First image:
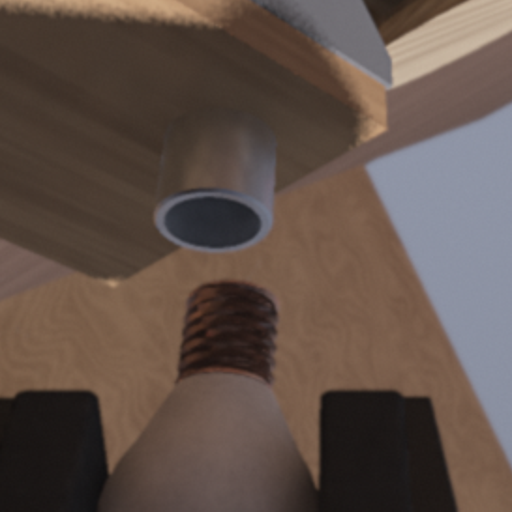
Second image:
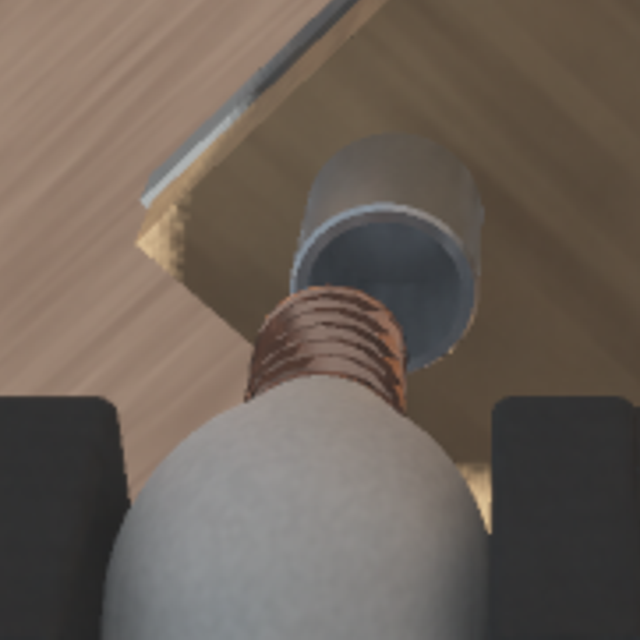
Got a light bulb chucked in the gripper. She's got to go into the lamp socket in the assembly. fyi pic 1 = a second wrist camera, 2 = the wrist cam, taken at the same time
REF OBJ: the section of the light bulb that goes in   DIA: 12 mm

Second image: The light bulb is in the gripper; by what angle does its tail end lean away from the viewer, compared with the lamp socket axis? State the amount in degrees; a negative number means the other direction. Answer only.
+0.5
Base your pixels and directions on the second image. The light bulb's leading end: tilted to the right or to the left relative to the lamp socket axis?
left
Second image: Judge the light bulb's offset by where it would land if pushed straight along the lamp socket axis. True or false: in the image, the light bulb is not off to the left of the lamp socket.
False
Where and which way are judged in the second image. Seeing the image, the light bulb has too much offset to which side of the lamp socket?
The left
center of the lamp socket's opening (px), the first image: (212, 223)
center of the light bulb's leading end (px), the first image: (233, 301)
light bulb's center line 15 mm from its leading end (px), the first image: (220, 421)
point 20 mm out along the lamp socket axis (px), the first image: (198, 372)
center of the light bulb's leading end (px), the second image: (331, 350)
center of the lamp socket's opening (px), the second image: (384, 293)
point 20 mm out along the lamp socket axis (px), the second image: (365, 445)
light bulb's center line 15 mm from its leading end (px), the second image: (316, 479)
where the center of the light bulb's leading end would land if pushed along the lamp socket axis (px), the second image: (343, 278)
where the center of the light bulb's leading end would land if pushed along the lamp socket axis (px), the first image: (238, 228)
